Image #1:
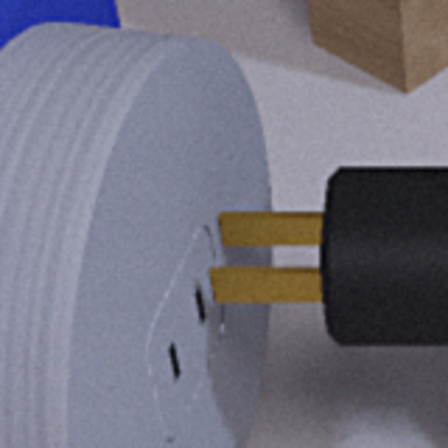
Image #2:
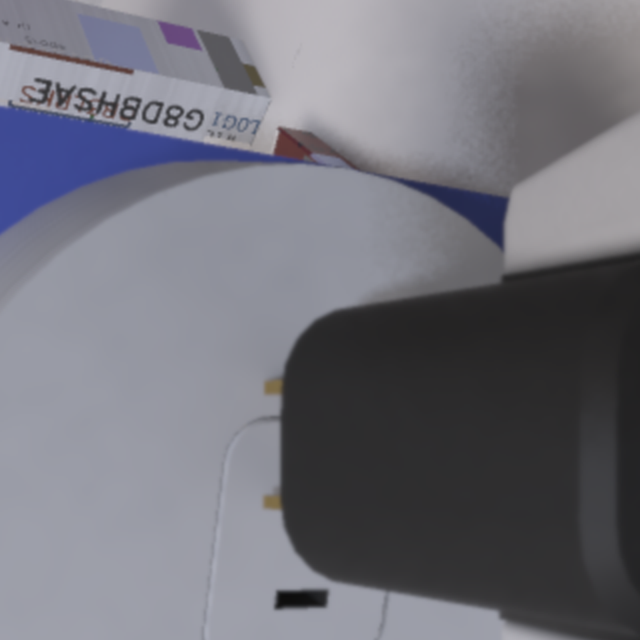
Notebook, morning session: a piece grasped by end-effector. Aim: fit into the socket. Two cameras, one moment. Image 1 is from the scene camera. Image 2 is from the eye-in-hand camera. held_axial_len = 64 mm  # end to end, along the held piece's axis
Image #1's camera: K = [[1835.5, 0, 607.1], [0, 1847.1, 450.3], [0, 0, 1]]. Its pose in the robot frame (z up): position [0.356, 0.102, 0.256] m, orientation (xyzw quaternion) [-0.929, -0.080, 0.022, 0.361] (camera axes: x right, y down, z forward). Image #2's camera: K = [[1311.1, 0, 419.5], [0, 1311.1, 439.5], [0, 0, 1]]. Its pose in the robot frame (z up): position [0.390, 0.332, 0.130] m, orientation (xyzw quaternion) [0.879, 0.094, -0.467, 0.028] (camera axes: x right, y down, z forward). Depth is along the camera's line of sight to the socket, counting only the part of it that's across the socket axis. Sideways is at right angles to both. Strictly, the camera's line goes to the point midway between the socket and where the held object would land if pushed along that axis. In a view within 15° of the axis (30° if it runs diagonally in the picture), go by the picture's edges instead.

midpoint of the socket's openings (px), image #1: (187, 333)
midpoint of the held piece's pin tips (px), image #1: (215, 256)
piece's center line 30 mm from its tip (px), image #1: (404, 256)
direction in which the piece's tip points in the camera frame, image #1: [-1.00, 0.01, -0.03]
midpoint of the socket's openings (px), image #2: (308, 546)
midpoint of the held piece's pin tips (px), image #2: (287, 445)
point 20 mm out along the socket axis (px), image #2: (399, 596)
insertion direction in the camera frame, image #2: [-0.55, -0.19, 0.82]
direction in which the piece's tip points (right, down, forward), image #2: [-0.57, 0.00, 0.82]
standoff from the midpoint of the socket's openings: 1.5 mm
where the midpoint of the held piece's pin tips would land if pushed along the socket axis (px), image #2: (281, 442)
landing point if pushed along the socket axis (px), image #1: (207, 255)
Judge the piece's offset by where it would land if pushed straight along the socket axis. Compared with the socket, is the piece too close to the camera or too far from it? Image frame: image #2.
Too close
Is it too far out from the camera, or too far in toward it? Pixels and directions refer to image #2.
Too far in toward the camera, 9.5 mm.
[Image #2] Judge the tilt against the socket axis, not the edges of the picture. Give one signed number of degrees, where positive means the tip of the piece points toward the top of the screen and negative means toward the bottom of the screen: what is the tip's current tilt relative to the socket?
-10
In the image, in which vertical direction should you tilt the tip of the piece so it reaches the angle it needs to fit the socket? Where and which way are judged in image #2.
Up
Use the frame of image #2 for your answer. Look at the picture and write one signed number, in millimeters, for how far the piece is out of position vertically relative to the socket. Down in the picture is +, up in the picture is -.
-9.4 mm
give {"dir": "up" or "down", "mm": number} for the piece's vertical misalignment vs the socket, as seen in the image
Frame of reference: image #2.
{"dir": "up", "mm": 9.4}
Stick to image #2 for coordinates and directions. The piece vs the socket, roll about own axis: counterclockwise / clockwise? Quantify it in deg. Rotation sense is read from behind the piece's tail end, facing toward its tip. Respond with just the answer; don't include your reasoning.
counterclockwise, 2 deg
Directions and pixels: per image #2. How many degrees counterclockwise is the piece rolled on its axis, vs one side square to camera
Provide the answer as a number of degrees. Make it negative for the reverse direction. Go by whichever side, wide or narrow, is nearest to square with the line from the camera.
0
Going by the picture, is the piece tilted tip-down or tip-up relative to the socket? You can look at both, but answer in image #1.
tip-down
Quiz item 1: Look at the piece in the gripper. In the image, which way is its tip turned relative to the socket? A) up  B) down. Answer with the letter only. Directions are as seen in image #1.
B
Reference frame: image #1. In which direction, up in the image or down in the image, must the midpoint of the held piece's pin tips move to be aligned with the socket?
down
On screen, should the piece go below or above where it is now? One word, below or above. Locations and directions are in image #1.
below
